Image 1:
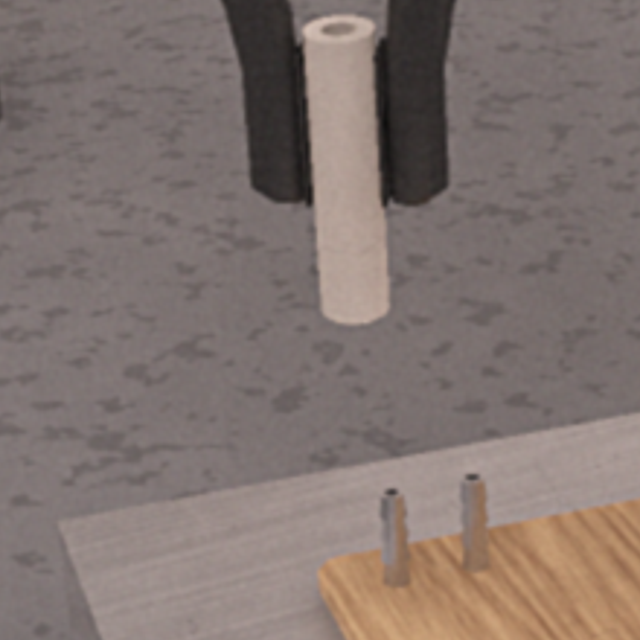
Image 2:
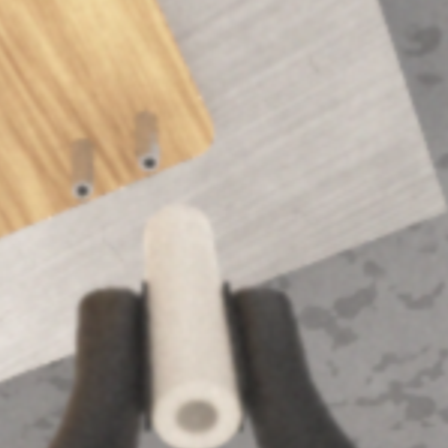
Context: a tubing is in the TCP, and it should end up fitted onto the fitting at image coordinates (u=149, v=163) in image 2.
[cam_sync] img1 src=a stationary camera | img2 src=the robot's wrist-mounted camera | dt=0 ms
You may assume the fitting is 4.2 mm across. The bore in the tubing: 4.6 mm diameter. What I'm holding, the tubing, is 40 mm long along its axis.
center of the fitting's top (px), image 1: [391, 492]
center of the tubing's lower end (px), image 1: [355, 308]
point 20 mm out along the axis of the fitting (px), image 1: [383, 362]
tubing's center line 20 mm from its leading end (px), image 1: [347, 171]
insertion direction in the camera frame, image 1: [0.08, 0.91, 0.40]
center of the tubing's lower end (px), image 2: [177, 233]
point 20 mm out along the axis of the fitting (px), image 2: [155, 231]
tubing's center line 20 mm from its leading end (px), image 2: [186, 314]
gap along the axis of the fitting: 0.0309 m
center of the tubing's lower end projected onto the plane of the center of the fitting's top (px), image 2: [164, 125]
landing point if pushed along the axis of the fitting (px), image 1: [368, 515]

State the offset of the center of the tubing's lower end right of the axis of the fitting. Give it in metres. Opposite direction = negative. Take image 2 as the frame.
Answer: +0.0030

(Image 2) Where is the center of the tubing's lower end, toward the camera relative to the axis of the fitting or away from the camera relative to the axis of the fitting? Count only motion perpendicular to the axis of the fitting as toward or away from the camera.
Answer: toward

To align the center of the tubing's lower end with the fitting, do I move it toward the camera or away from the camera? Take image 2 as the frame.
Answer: away

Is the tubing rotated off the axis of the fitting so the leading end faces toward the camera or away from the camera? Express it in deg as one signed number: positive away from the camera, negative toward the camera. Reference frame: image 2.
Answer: +5

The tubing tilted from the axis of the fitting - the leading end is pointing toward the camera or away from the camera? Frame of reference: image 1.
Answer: away

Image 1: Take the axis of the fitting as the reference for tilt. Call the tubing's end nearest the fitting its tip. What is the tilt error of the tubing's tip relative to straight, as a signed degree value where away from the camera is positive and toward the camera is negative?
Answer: +5°

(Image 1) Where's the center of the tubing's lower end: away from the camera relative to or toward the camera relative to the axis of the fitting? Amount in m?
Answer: 0.0062 m toward
